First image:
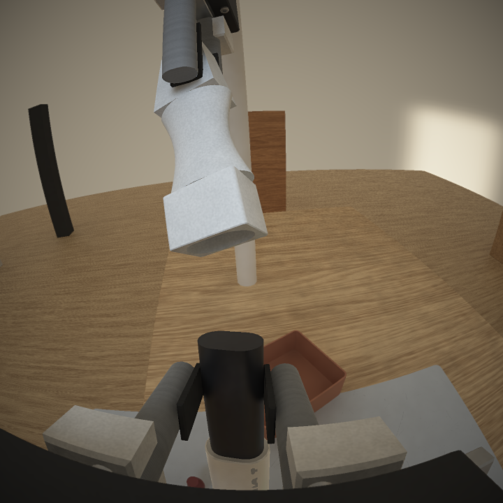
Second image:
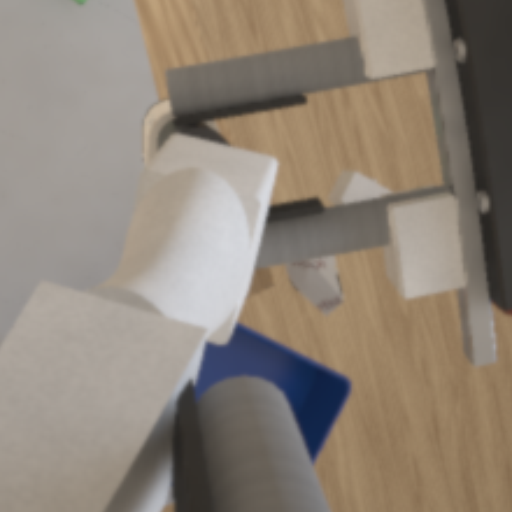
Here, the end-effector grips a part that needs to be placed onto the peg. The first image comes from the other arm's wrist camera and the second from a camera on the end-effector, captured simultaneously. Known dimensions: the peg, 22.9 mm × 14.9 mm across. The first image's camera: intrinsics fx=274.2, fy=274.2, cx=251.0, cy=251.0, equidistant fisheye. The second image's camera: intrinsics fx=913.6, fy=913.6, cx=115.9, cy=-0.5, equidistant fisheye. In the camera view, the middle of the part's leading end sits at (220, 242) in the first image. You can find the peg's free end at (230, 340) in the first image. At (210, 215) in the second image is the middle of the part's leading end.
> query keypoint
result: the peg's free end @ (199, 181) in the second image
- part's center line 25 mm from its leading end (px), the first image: (207, 175)
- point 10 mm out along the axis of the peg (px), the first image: (228, 312)
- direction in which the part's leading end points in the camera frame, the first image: [0.22, 0.95, -0.21]
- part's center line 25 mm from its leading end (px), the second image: (174, 278)
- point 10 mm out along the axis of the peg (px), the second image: (203, 186)
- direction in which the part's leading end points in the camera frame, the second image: [0.30, -0.17, 0.94]
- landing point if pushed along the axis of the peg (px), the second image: (196, 191)
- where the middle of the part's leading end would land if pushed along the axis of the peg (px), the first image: (224, 339)
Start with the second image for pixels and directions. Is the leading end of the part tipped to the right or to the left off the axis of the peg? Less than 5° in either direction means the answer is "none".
right
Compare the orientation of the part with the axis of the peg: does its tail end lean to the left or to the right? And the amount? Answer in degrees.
left, 17°
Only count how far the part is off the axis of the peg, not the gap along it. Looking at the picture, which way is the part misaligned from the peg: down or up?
Down
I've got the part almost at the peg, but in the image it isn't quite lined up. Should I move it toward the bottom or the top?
top
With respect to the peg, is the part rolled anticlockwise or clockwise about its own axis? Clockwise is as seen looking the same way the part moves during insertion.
clockwise
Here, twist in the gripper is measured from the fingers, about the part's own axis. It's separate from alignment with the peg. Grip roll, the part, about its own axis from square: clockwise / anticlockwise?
clockwise
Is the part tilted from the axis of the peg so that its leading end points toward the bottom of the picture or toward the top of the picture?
up
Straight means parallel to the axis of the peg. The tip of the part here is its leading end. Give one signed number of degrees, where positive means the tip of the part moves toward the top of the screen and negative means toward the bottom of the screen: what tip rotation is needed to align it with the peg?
-14
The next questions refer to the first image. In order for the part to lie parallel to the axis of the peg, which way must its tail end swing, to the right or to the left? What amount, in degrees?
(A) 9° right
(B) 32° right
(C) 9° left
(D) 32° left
A
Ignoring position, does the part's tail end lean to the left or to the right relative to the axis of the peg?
left
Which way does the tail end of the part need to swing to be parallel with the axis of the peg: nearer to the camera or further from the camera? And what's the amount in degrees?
nearer, 21°
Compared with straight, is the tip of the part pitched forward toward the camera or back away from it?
The tip is pitched forward toward the camera.
